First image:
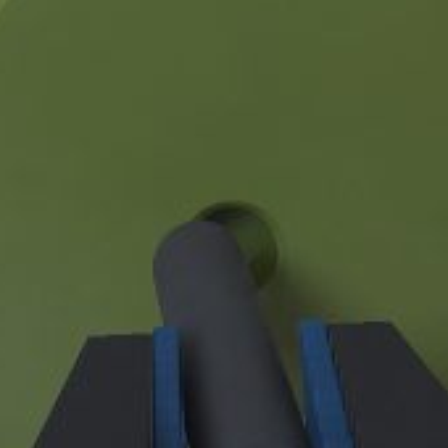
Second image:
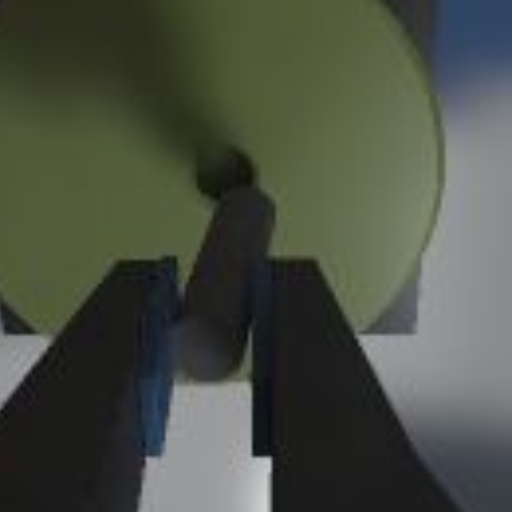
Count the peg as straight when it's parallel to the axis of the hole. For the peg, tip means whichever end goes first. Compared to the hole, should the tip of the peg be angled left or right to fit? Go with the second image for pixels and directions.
Left.
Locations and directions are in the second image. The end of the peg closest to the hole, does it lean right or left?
It leans right.
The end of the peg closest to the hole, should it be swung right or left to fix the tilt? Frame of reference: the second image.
It should be swung left.
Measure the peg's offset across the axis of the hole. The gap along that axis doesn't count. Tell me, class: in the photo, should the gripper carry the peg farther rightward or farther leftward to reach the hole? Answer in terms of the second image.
It should carry it farther leftward.
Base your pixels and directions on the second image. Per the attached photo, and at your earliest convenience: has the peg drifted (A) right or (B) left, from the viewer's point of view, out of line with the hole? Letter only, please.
A
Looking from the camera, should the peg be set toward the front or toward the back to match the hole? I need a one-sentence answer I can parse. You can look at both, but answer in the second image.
It should be set toward the front.
